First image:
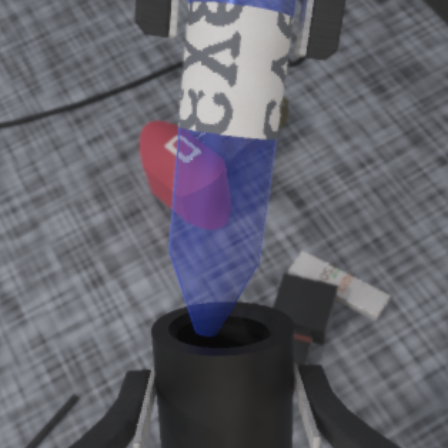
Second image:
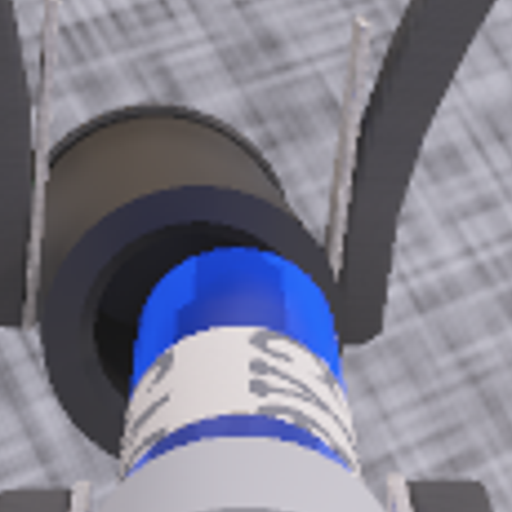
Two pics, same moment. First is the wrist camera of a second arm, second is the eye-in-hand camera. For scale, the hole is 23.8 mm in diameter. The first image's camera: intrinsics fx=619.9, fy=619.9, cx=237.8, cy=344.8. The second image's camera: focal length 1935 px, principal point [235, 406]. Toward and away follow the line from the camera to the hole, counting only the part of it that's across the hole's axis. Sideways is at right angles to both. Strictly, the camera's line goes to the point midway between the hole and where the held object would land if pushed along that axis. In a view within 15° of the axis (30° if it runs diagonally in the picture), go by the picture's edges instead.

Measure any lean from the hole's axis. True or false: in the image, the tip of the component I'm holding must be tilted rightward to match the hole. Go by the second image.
False
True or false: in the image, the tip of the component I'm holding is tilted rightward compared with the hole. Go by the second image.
True
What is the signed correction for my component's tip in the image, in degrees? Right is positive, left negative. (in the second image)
-8°
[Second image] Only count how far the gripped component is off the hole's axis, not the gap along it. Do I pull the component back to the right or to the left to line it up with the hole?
left
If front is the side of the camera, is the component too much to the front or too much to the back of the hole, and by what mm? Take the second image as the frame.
Too much to the front, 2.9 mm.
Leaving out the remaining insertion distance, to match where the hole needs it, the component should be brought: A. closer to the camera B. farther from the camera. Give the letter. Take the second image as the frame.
B
